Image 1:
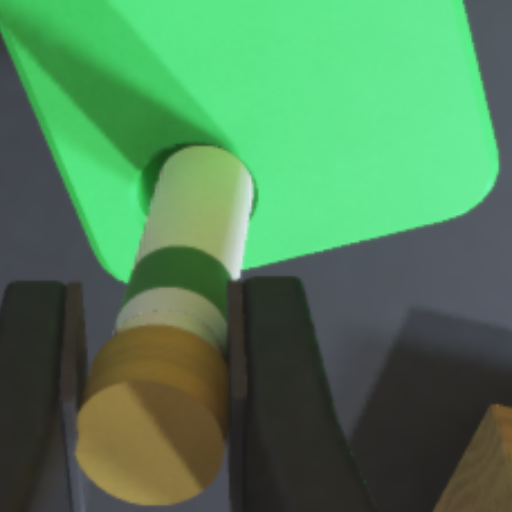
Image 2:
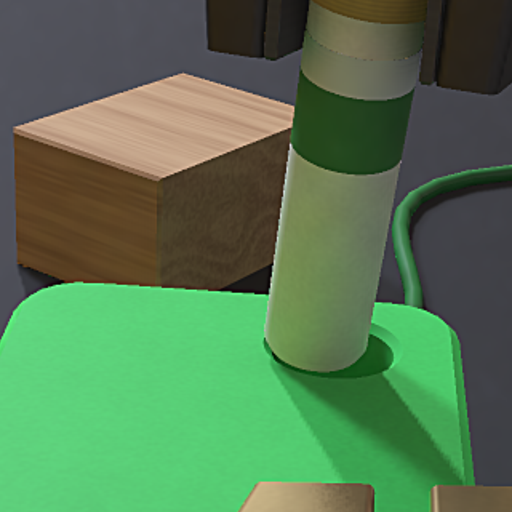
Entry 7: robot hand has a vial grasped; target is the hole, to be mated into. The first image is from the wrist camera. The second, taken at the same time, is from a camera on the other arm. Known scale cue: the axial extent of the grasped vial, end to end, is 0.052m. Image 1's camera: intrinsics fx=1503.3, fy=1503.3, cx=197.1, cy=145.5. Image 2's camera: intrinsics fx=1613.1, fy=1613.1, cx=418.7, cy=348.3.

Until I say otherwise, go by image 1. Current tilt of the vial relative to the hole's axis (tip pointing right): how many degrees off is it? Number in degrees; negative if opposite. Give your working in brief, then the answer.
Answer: Tip at (205, 184)
50 mm back along its center line: (150, 433)
If it were straight, that would be at (212, 483)
The difference has a component of 60.5 px left
At about 10.77 px/mm, that's 60.5 / 10.77 = 5.6 mm
Its back end leans asin(5.6 / 50) = 6° that way, so its tip points right
Answer: 6
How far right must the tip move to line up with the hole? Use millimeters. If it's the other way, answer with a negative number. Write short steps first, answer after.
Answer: Tip at (205, 184), hole at (193, 196)
Gap along the axis ≈ 1.0 mm
Pushed straight in, it lands at (205, 180)
Its miss has a component of 12.3 px right
Scale that way ≈ 8.15 px/mm
Offset = 12.3 / 8.15 = 1.5 mm
Answer: -1.5
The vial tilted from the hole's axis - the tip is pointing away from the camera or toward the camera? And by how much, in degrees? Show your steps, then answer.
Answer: If it were straight, the vial would be seen about 34° from end-on
It's seen about 28° from end-on
Its back end leans 34 - 28 = 6° toward the camera, so its tip points away from the camera
Answer: Away, 6 degrees
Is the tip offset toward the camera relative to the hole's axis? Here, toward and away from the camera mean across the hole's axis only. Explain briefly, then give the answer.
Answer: Image 1: tip at (205, 184), hole at (193, 196)
Image 2: tip at (314, 343), hole at (333, 345)
Let g be the gap along the axis, d the offset away from image 1's camera, and s the offset to the right in image 1
s ≈ 1.5 mm
In image 1 it looks -1.4 mm out along the axis: 0.57 g + 0.82 d - 0.01 s = -1.4
In image 2 it looks 0.0 mm out along the axis: 0.89 g + 0.44 d + 0.12 s = 0.0
Solving: g = 1.0 mm, d = -2.4 mm
Answer: Yes
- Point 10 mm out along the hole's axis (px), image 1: (194, 244)
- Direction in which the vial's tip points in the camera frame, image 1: [0.11, -0.43, 0.89]
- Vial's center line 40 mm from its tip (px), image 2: (367, 15)
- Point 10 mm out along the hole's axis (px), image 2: (339, 265)
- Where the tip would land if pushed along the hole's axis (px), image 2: (314, 351)
